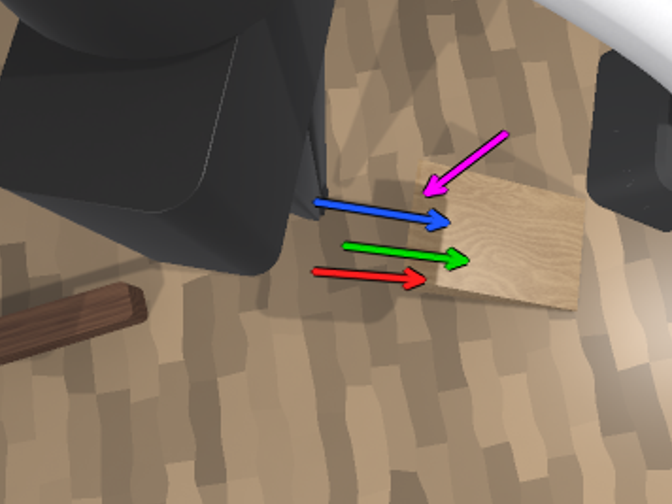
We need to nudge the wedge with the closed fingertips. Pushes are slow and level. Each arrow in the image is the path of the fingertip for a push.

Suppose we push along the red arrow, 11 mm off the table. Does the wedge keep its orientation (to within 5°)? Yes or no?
No
